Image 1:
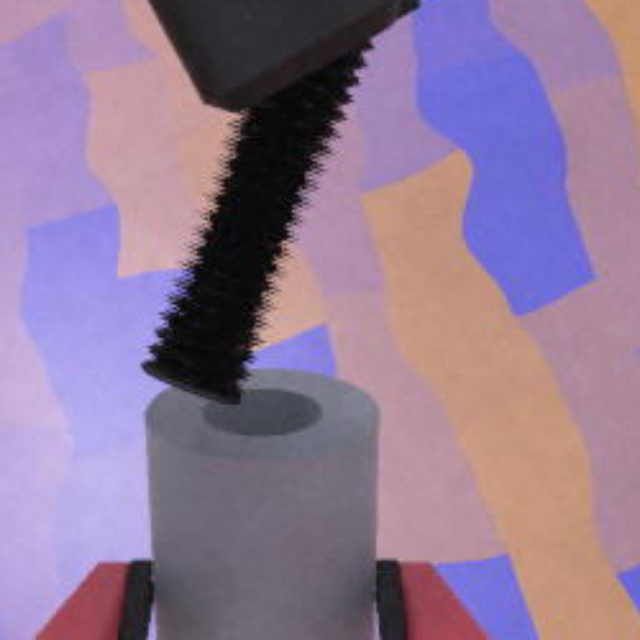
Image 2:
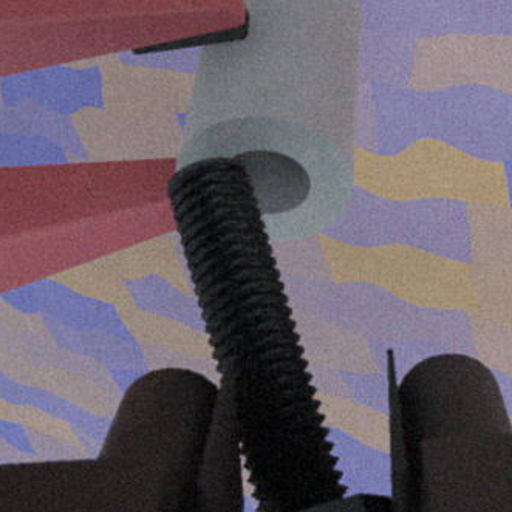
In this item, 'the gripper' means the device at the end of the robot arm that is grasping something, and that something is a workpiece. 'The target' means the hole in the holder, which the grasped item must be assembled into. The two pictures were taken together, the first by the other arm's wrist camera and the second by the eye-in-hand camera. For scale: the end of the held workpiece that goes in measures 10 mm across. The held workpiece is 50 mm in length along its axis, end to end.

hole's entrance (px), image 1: (262, 411)
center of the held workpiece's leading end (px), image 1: (190, 387)
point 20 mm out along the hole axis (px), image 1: (259, 203)
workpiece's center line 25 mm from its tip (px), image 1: (287, 119)
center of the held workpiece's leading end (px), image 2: (206, 177)
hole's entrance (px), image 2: (265, 183)
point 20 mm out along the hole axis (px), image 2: (248, 308)
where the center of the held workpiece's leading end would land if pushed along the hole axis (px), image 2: (211, 151)
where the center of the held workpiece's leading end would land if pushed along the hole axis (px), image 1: (191, 434)
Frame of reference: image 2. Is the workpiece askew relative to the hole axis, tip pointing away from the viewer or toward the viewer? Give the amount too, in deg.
toward, 15 degrees
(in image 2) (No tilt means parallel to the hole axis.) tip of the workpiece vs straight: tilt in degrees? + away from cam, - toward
-15°
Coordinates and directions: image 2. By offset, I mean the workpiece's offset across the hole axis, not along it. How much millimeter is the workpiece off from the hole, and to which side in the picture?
7.1 mm to the left
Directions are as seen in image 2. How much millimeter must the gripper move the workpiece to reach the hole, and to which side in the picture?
7.1 mm to the right
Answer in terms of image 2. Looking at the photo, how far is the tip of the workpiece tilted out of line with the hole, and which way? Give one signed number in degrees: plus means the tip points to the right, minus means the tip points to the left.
-23°
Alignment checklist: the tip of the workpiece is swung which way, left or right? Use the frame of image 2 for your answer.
left
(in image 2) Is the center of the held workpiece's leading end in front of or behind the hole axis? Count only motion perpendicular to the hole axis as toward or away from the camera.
in front
